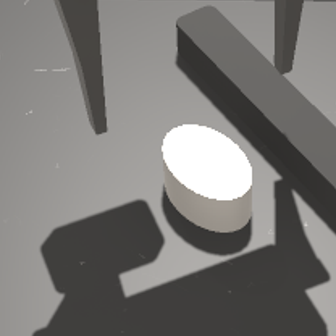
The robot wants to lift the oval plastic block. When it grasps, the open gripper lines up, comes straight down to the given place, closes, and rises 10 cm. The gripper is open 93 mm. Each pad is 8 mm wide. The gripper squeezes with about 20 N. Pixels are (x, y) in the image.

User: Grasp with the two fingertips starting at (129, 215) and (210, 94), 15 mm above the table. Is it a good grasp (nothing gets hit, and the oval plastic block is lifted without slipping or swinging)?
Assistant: No.
